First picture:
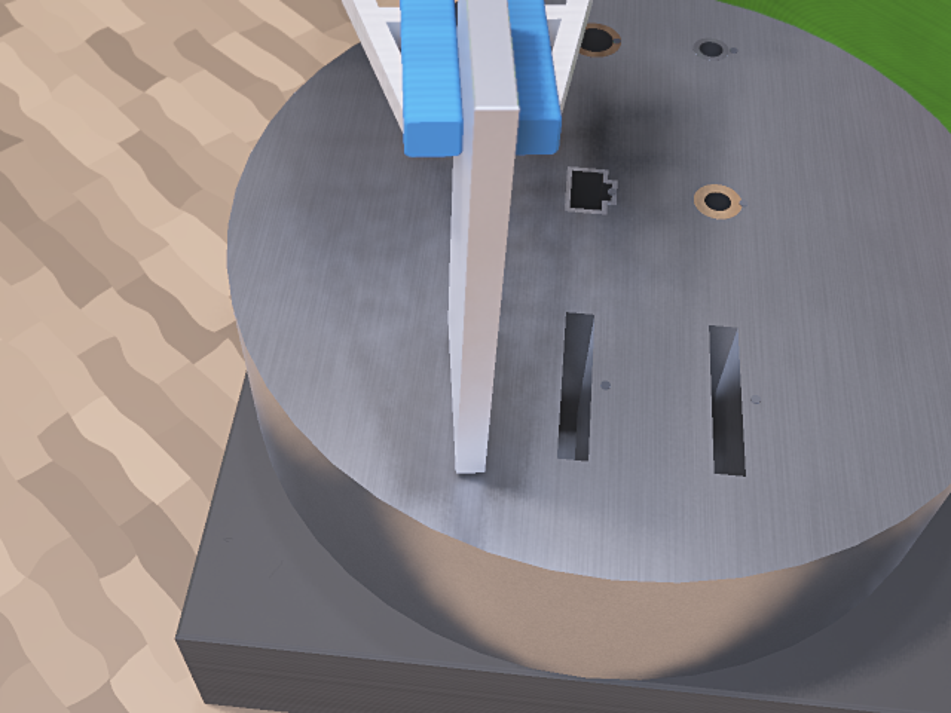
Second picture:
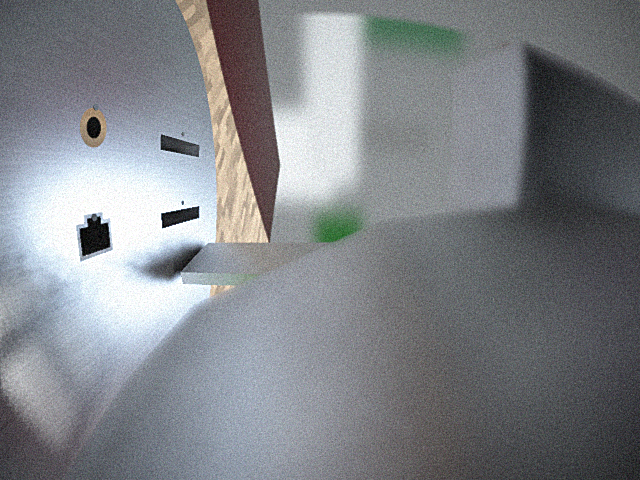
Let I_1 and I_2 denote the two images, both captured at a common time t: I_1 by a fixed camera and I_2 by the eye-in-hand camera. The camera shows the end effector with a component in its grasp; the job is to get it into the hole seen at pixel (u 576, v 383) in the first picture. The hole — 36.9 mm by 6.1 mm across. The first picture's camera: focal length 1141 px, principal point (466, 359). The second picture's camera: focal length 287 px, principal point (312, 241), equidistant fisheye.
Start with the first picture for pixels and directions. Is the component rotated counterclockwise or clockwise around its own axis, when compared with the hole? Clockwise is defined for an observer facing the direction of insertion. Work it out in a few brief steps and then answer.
Across its tip, its midline runs from (451, 393) to (479, 392)
Matched to the hole, that would run from (451, 391) to (479, 394)
So it's rolled about 9° counterclockwise
Answer: Counterclockwise

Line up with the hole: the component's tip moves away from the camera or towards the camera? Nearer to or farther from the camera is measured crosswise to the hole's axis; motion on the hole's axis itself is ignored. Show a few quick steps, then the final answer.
The first picture: tip at (465, 393), hole at (576, 383)
The second picture: tip at (196, 261), hole at (182, 215)
Let g be the gap along the axis, d the offset away from the first picture's camera, and s the offset to the right in the first picture
s ≈ -22.1 mm
In the first picture it looks -5.7 mm out along the axis: 0.59 g + 0.81 d + 0.06 s = -5.7
In the second picture it looks 6.1 mm out along the axis: 0.88 g - 0.47 d - 0.04 s = 6.1
Solving: g = 2.2 mm, d = -7.0 mm
Answer: Away

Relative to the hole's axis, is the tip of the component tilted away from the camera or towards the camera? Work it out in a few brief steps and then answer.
Tip at (465, 393)
50 mm back along its center line: (475, 230)
If it were straight, that would be at (471, 219)
The difference has a component of 10.5 px towards the camera
At about 4.46 px/mm, that's 10.5 / 4.46 = 2.4 mm
Its back end leans asin(2.4 / 50) = 3° that way, so its tip points away from the camera
Answer: Away

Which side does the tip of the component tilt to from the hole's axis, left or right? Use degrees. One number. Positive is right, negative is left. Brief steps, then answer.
Tip at (465, 393)
50 mm back along its center line: (475, 230)
If it were straight, that would be at (471, 219)
The difference has a component of 4.8 px right
At about 6.07 px/mm, that's 4.8 / 6.07 = 0.8 mm
Its back end leans asin(0.8 / 50) = 1° that way, so its tip points left
Answer: -1
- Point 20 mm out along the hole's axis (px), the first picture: (587, 322)
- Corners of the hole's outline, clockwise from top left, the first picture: (566, 312), (594, 314), (588, 461), (557, 458)
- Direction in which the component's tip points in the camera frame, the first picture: [-0.03, 0.56, 0.83]
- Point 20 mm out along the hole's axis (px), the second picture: (224, 215)
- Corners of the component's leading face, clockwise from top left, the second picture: (207, 242), (208, 252), (182, 283), (180, 272)
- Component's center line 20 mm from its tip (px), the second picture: (235, 261)
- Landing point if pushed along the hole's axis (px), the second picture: (191, 260)
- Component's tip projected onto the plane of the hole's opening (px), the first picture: (465, 399)
